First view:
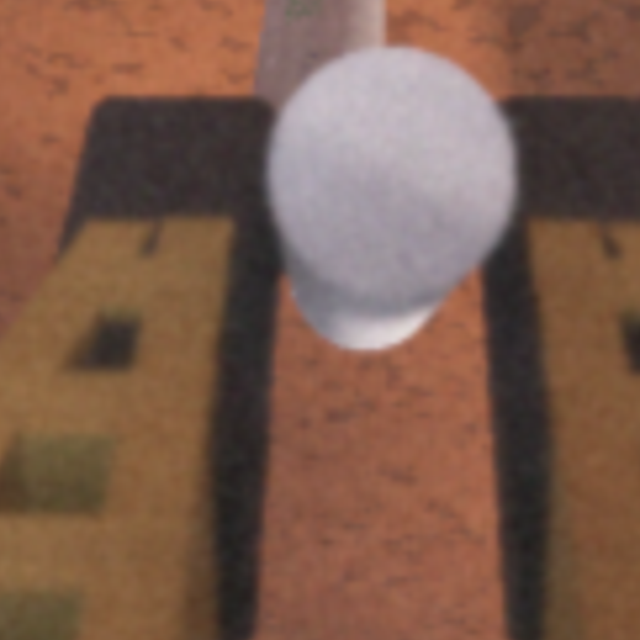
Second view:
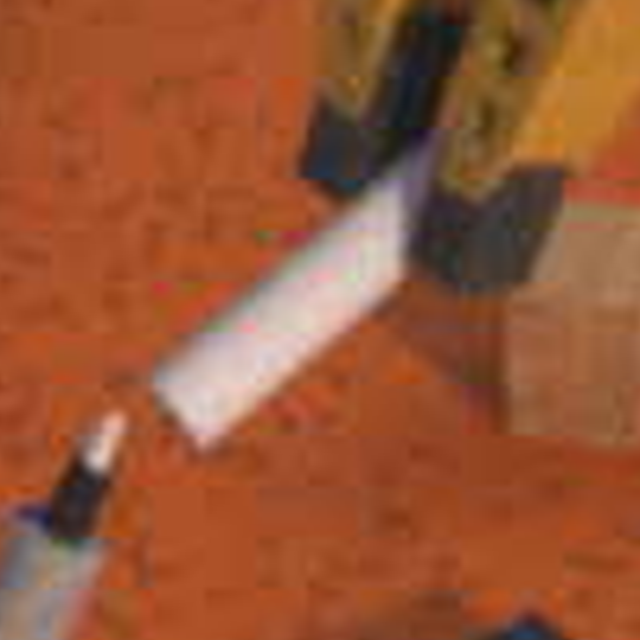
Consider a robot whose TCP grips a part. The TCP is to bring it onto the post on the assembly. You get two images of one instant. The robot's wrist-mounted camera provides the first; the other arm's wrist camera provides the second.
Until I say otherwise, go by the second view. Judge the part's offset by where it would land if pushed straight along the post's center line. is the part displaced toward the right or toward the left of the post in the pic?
toward the right

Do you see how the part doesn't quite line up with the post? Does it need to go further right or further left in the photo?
It needs to go further left.

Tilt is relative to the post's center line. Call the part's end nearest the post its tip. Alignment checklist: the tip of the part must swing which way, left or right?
right

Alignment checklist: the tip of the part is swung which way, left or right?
left

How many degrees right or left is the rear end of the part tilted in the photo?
24.1° right.

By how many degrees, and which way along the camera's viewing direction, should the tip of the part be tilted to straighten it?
25.5° away from the camera

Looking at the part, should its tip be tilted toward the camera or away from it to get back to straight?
away
